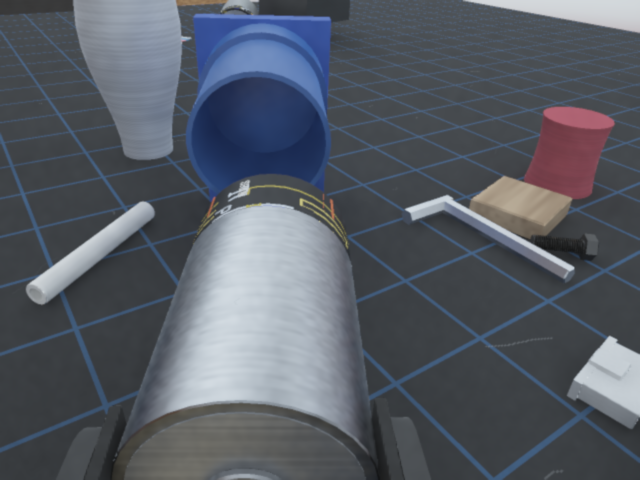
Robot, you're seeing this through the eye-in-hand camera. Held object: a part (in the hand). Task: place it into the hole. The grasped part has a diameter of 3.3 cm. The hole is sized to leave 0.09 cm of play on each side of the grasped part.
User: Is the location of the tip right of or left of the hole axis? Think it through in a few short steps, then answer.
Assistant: Tip at x=273, y=240, hole at x=259, y=144
Gap along the axis ≈ 28.7 mm
Pushed straight in, it lands at x=275, y=184
Its miss has a component of 17.6 px right
Scale that way ≈ 3.78 px/mm
Offset = 17.6 / 3.78 = 4.7 mm
Final answer: Right
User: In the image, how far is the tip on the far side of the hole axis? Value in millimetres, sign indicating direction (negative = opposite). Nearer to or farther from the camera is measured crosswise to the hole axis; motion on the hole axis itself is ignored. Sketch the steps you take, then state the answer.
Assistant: Tip at x=273, y=240, hole at x=259, y=144
Gap along the axis ≈ 28.7 mm
Pushed straight in, it lands at x=275, y=184
Its miss has a component of 38.6 px farther from the camera
Scale that way ≈ 3.46 px/mm
Offset = 38.6 / 3.46 = 11.2 mm
Final answer: 11.2
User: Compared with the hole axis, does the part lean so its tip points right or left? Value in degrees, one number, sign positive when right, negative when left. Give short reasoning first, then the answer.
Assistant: Tip at x=273, y=240
50 mm back along its center line: x=254, y=422
If it were straight, that would be at x=270, y=428
The difference has a component of 16.2 px left
At about 7.06 px/mm, that's 16.2 / 7.06 = 2.3 mm
Its rear end leans asin(2.3 / 50) = 3° that way, so its tip points right
Final answer: 3
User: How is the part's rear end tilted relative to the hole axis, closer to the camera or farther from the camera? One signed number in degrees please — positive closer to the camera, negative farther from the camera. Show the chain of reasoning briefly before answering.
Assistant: Tip at x=273, y=240
50 mm back along its center line: x=254, y=422
If it were straight, that would be at x=270, y=428
The difference has a component of 5.1 px closer to the camera
At about 4.59 px/mm, that's 5.1 / 4.59 = 1.1 mm
Its rear end leans asin(1.1 / 50) = 1° that way, so its tip points farther from the camera
Final answer: 1
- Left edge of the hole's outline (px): x=191, y=139
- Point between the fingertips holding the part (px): x=252, y=435
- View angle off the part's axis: 31°
